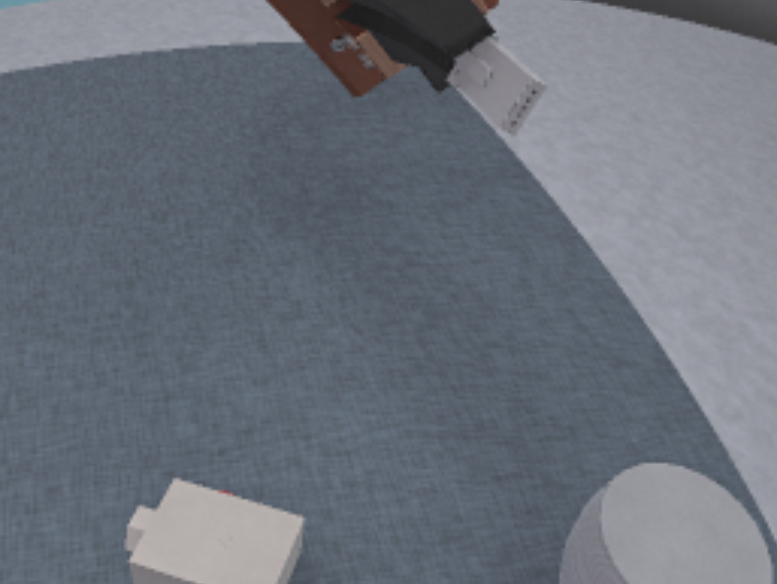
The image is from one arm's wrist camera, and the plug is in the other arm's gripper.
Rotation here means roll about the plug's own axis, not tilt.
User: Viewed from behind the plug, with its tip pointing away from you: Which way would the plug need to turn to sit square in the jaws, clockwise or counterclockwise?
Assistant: counterclockwise
